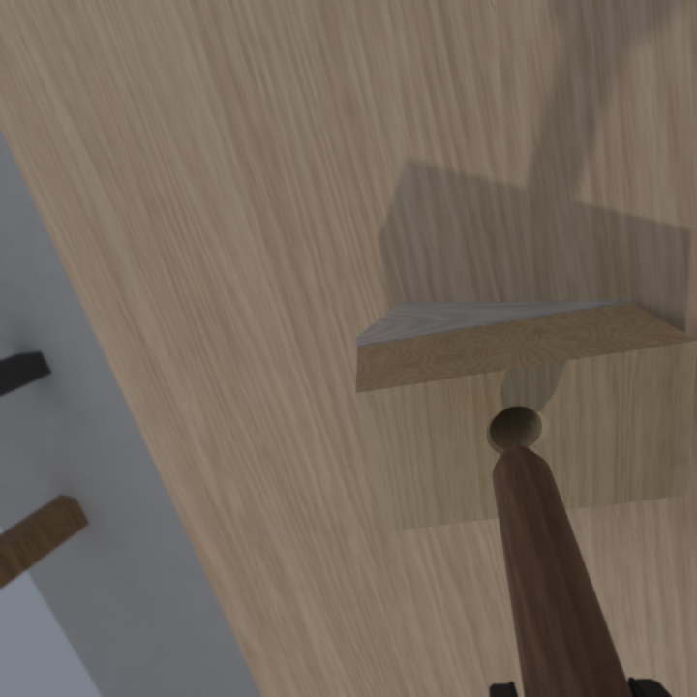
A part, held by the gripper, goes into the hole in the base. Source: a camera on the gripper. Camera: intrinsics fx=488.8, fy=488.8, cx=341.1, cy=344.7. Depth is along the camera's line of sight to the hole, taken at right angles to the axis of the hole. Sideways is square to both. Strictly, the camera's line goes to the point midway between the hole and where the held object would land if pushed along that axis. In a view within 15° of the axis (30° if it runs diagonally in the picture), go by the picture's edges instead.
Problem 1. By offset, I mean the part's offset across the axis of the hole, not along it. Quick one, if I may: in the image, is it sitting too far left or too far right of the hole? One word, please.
left
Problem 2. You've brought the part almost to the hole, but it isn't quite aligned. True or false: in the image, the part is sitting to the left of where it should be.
True
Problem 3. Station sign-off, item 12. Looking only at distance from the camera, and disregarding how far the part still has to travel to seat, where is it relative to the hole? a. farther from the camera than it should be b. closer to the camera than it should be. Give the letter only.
a
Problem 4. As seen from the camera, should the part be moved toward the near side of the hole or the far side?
near
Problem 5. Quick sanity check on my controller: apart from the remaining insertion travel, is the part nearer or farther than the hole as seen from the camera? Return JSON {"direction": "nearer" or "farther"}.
{"direction": "farther"}
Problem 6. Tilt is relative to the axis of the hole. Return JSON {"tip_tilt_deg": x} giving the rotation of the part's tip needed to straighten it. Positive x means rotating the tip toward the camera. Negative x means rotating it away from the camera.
{"tip_tilt_deg": 8}
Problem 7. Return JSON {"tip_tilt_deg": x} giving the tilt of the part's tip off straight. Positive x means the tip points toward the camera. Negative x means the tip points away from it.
{"tip_tilt_deg": -8}
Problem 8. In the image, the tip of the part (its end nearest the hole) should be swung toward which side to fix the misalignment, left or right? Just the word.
left
